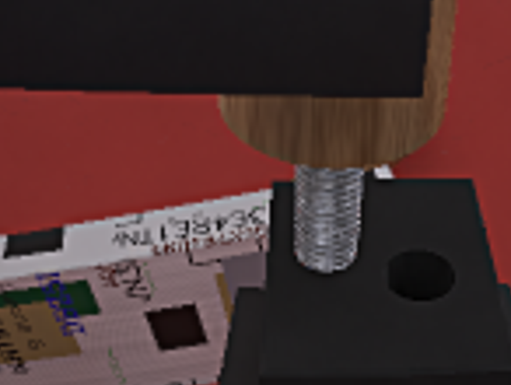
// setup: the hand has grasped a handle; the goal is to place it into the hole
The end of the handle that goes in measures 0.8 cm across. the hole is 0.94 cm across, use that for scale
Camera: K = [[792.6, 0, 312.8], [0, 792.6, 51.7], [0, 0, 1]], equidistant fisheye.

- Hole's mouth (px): (419, 274)
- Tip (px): (326, 251)
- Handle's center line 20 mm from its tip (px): (331, 123)
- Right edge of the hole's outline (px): (455, 276)
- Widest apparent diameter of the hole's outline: 72 px
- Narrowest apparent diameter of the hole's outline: 51 px
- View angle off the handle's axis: 45 degrees
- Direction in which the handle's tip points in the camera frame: [-0.02, 0.86, 0.52]
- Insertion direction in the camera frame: [0.00, 0.87, 0.50]
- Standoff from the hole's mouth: 5 mm
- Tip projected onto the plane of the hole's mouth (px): (325, 276)
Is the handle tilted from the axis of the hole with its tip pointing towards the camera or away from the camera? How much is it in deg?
Away, 1 degree
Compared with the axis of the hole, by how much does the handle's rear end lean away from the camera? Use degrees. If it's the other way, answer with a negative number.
-1
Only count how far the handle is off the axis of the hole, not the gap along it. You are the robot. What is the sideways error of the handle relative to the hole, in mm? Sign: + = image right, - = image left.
-12 mm
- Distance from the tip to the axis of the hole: 12 mm
